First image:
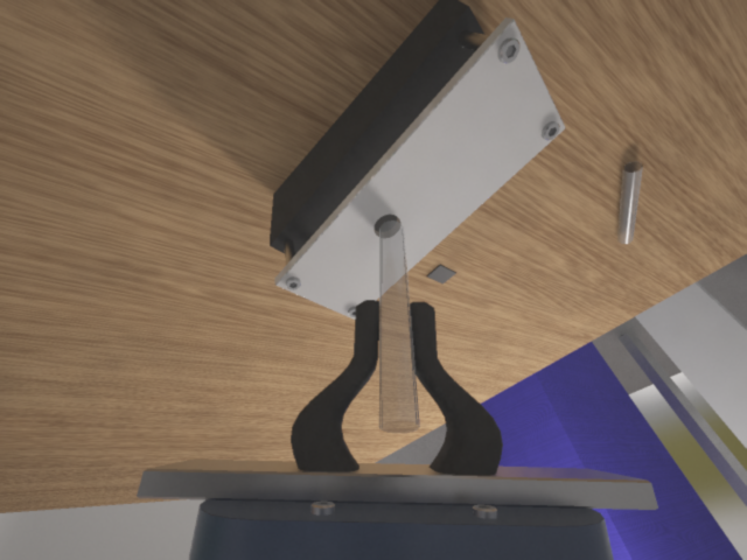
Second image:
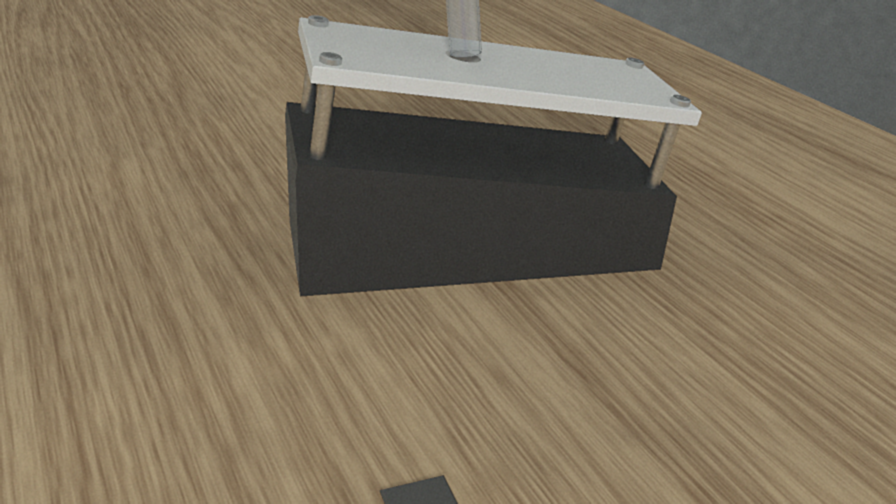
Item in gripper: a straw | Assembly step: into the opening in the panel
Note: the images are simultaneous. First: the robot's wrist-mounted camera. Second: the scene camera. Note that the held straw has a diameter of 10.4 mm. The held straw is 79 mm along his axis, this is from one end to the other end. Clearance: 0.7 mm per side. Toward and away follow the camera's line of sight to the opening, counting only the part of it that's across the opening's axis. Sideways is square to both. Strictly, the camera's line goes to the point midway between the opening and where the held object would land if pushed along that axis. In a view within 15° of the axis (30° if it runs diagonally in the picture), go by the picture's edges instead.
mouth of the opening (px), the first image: (387, 226)
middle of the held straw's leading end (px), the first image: (391, 230)
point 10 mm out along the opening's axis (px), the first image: (394, 240)
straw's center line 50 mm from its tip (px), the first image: (395, 330)
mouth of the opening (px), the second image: (463, 56)
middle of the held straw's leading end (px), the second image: (465, 53)
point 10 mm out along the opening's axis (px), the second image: (469, 25)
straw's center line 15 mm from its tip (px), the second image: (462, 5)
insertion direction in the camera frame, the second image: [-0.19, 0.85, 0.48]
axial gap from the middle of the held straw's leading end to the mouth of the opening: 1.6 mm
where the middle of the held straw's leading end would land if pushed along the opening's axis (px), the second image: (464, 58)
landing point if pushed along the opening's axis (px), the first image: (390, 228)
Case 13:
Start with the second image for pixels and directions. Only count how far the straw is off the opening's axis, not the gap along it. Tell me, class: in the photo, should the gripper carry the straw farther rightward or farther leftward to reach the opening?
It should carry it farther leftward.
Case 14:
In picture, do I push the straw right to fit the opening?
No
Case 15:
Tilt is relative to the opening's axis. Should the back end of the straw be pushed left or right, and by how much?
Right, 16°
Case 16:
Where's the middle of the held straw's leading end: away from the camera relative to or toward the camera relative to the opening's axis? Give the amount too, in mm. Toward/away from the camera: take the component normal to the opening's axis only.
toward, 1.8 mm
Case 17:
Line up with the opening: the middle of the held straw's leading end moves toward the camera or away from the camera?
away
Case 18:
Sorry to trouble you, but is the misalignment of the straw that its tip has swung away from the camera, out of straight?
No
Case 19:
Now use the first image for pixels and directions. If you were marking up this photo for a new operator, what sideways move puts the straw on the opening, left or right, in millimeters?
Left, 0.8 mm
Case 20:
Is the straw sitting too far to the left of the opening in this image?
No
